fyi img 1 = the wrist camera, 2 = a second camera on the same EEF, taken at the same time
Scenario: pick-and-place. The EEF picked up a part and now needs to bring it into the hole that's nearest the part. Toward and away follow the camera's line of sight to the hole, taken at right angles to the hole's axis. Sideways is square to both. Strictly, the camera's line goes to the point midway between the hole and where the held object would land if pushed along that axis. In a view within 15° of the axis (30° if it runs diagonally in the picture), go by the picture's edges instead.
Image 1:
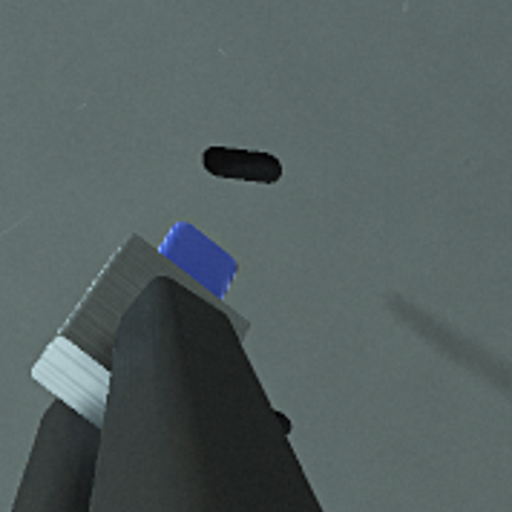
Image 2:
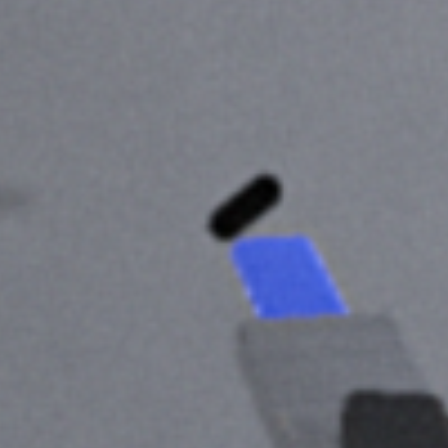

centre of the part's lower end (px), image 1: [204, 249]
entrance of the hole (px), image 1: [241, 164]
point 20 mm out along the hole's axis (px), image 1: [142, 312]
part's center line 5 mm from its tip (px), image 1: [192, 270]
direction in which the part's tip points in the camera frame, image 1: [0.18, -0.34, 0.92]
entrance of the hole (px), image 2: [245, 207]
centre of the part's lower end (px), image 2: [270, 249]
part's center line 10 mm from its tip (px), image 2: [310, 330]
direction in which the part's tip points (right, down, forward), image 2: [-0.33, -0.60, 0.73]
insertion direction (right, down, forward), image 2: [-0.34, -0.30, 0.89]
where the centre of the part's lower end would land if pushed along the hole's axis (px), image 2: [230, 220]
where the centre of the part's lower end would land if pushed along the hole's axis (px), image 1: [259, 166]
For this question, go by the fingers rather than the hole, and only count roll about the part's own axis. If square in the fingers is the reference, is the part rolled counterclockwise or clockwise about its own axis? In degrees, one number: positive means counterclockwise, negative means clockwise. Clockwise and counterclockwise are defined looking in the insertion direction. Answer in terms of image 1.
0
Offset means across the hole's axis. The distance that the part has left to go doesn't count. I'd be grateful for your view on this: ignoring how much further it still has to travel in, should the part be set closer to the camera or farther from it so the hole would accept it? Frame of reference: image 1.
farther
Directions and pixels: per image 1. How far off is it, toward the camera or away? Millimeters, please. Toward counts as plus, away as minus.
+1 mm
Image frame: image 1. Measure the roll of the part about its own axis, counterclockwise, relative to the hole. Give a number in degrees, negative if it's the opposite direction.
-36
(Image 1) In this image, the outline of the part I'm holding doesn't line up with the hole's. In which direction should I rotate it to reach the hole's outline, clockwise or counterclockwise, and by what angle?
Counterclockwise, 36°.
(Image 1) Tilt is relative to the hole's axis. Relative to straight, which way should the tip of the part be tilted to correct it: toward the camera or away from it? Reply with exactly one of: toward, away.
toward
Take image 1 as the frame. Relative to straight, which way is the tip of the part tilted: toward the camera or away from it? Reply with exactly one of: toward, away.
away
